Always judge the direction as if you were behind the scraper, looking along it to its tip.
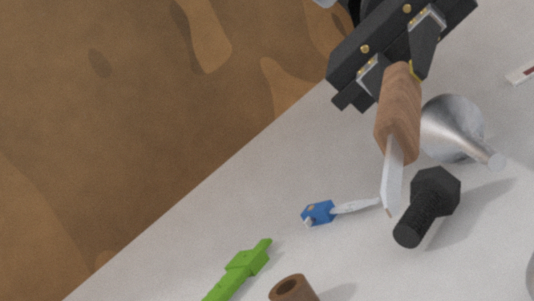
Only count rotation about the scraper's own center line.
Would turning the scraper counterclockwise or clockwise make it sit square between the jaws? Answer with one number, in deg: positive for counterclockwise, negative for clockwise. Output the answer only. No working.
-17
